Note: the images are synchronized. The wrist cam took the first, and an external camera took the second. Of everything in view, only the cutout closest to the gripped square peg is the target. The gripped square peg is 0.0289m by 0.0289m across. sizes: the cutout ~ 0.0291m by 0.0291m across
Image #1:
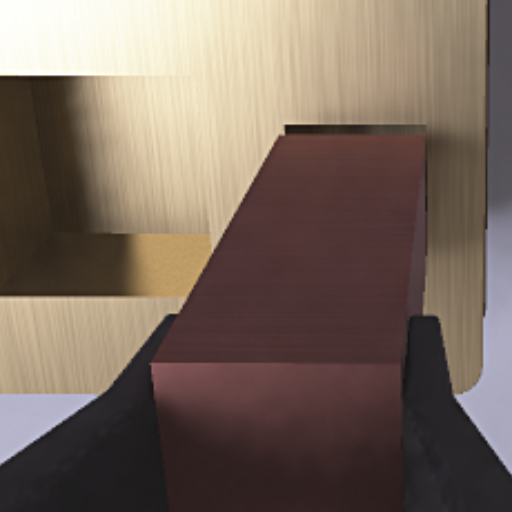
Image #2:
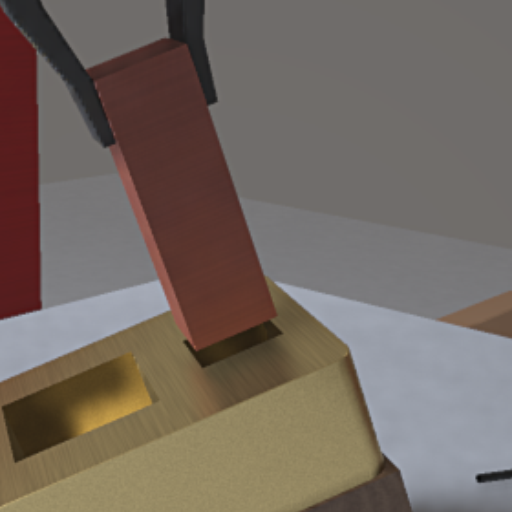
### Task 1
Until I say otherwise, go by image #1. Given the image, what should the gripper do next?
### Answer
It's lined up and straight, so slide it straight in.
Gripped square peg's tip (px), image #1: (354, 202)
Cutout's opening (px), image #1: (357, 191)
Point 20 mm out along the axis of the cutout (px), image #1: (347, 227)
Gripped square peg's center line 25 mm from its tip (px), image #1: (341, 252)
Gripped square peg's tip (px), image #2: (225, 320)
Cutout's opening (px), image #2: (231, 337)
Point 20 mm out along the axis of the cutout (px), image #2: (212, 284)
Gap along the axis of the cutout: 6.5 mm
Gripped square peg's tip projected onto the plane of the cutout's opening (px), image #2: (231, 337)
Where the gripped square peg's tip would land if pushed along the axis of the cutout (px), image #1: (357, 191)
